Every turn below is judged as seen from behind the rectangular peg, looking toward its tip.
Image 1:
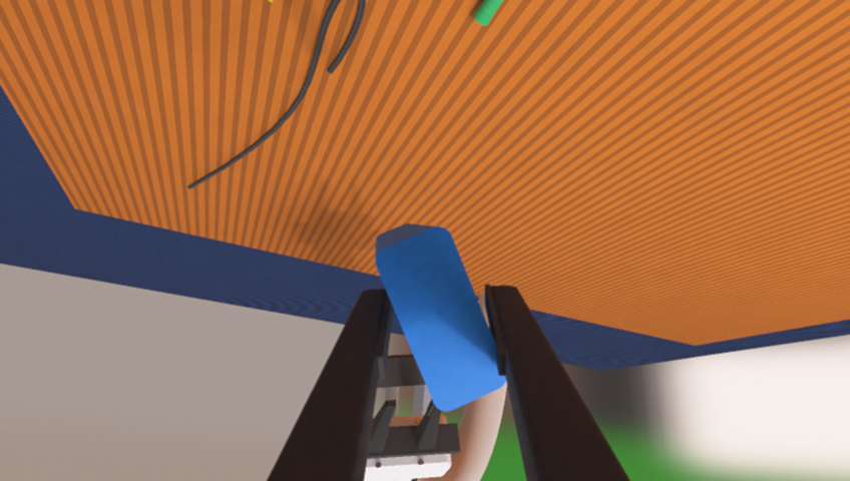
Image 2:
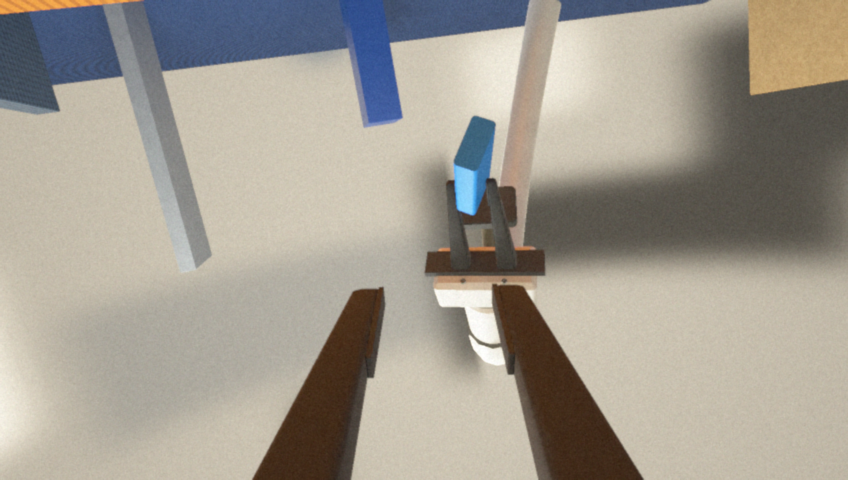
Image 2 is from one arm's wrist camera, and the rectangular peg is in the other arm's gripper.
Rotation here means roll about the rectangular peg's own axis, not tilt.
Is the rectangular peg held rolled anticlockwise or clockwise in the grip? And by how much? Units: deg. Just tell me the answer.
anticlockwise, 20.4°

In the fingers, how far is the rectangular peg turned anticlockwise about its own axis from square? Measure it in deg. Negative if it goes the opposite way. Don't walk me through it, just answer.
20.4
